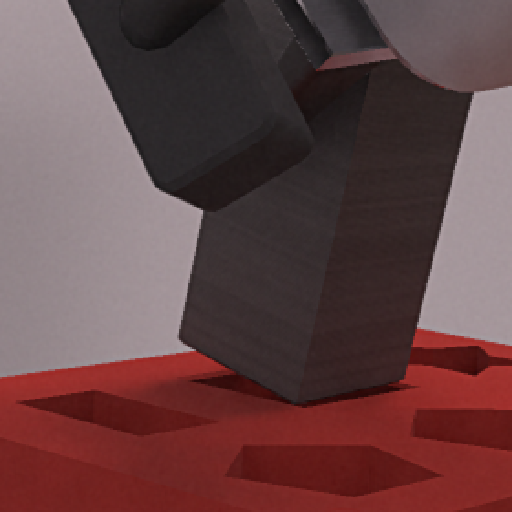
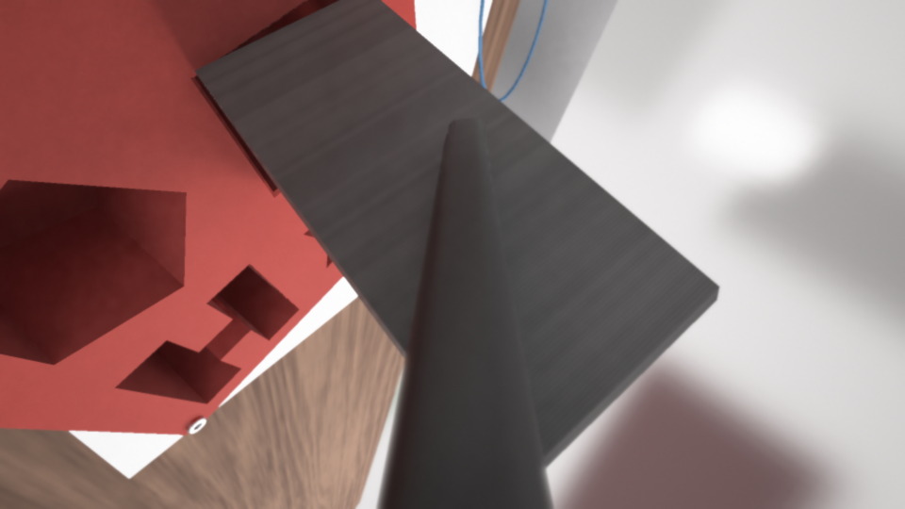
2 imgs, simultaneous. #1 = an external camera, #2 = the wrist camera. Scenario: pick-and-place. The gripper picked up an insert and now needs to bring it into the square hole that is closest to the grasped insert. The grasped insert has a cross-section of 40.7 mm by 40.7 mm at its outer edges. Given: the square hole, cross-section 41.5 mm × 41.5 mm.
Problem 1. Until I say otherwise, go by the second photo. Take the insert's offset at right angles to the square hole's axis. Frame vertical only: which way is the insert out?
Toward the top
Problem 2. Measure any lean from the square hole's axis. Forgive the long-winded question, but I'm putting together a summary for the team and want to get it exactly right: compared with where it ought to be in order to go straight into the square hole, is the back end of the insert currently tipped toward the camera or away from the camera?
Toward
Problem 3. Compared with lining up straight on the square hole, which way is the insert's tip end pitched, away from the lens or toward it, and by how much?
Away from the lens, 8°
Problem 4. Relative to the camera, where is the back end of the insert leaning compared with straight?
Toward the camera
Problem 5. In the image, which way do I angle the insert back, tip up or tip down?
Tip down
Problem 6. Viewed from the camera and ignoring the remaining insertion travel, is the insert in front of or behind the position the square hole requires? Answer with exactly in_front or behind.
in_front
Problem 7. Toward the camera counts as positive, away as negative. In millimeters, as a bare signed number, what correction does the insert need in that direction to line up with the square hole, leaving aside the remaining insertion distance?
-3
